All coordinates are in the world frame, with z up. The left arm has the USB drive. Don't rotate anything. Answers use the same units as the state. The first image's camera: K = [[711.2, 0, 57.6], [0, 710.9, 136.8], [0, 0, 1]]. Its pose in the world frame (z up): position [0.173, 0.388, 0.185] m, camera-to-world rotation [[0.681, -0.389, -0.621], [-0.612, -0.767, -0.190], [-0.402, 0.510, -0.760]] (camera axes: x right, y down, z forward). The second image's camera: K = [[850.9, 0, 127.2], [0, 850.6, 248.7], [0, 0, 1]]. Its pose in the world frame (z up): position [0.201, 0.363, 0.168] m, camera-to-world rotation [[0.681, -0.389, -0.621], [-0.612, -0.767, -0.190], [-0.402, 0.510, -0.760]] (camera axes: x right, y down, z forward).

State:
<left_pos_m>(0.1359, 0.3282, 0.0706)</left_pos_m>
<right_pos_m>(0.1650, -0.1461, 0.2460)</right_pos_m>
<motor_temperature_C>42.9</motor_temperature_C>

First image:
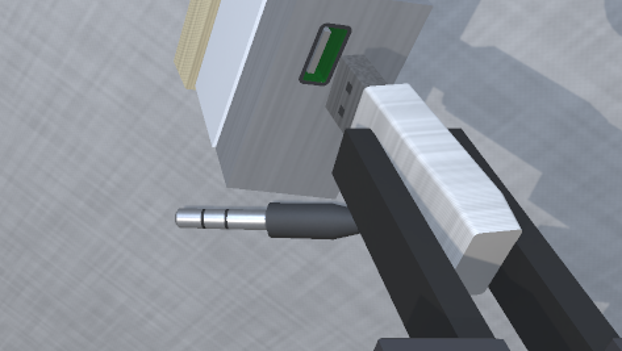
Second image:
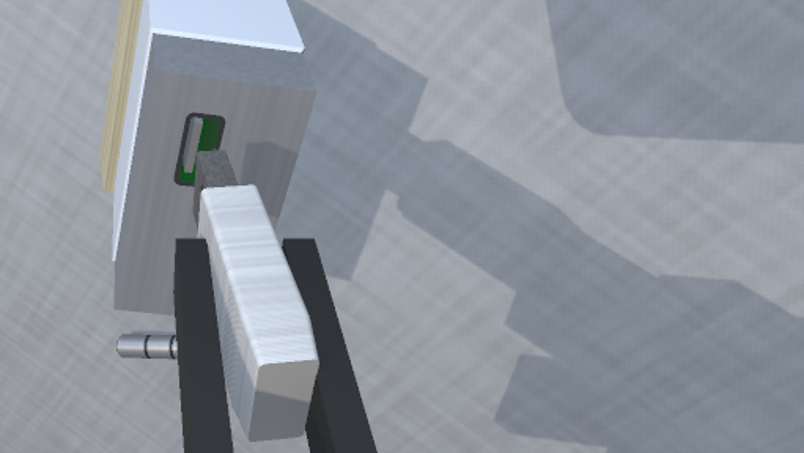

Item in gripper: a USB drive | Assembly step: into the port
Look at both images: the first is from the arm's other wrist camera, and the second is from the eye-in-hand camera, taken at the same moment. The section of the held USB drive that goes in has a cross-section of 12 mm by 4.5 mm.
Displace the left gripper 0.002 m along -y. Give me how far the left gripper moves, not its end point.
(0.0000, -0.0020, 0.0000)
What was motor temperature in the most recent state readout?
42.9 C
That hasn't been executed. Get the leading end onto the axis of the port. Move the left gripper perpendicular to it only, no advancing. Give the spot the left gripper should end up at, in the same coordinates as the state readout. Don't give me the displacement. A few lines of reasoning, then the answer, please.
Now at (0.1359, 0.3282, 0.0706)
Move by (-0.0005, 0.0006, 0.0004)
x: 0.1359 - 0.0005 = 0.1354
y: 0.3282 + 0.0006 = 0.3288
z: 0.0706 + 0.0004 = 0.0710
So: (0.1354, 0.3288, 0.0710)
